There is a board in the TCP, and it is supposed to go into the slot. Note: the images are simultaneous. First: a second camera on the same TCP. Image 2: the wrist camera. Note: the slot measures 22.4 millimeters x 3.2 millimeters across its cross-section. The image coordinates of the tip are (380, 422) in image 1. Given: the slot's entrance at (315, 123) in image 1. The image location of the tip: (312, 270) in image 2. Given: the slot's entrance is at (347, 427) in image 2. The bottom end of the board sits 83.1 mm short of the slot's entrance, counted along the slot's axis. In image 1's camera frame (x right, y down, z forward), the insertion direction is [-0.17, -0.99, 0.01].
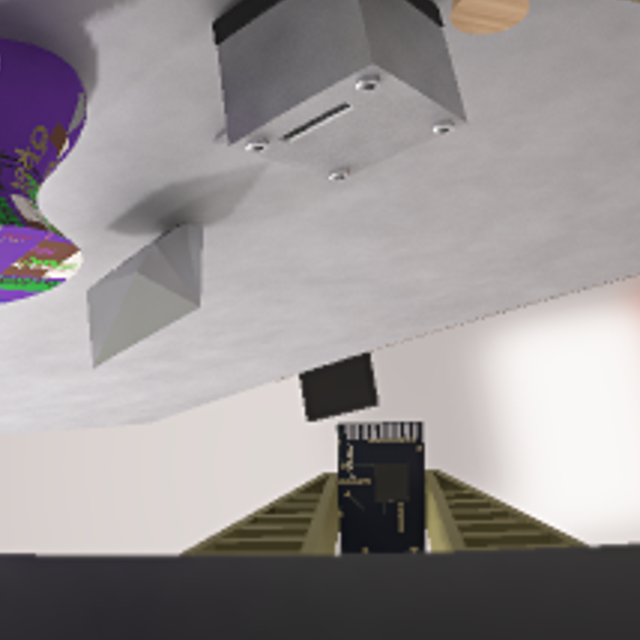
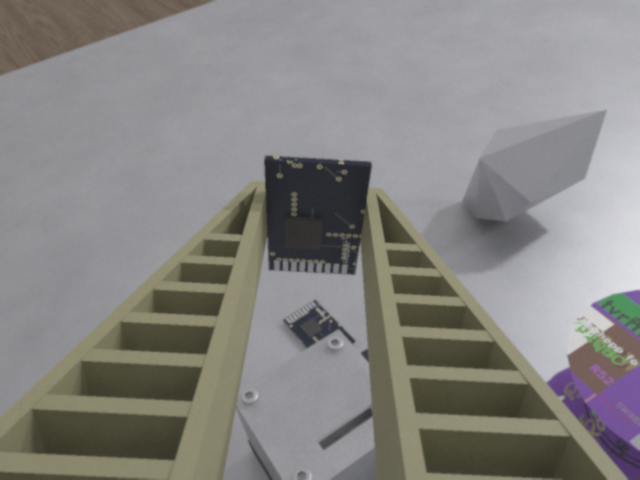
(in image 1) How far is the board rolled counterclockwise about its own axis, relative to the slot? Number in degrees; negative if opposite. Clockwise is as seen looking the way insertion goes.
-36
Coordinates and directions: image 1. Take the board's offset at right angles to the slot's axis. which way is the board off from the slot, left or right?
right
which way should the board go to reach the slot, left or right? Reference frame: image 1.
left
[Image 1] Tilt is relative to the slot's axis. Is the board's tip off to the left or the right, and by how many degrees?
The right, 8°
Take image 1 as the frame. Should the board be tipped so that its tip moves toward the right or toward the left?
Its tip should move toward the left.
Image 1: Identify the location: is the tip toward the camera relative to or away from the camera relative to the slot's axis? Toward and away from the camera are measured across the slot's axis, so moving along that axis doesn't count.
toward
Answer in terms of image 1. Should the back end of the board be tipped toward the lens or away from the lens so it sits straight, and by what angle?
Away from the lens, 4°
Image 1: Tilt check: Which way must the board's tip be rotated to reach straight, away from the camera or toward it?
The tip must be rotated 4° toward the camera.
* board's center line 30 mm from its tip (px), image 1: (383, 547)
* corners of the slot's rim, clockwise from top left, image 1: (280, 139), (343, 104), (351, 108), (288, 141)
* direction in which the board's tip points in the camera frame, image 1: [-0.02, -1.00, 0.08]
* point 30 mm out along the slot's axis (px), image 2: (340, 381)
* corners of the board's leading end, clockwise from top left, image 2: (269, 265), (355, 270), (355, 275), (268, 270)
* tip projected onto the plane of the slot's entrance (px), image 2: (338, 432)
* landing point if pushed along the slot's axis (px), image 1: (325, 118)
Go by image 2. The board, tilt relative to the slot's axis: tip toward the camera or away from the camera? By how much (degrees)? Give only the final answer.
away, 6°
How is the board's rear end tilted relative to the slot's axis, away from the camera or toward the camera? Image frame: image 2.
toward
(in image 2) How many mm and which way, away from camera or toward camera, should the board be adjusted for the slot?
1.5 mm away from the camera.
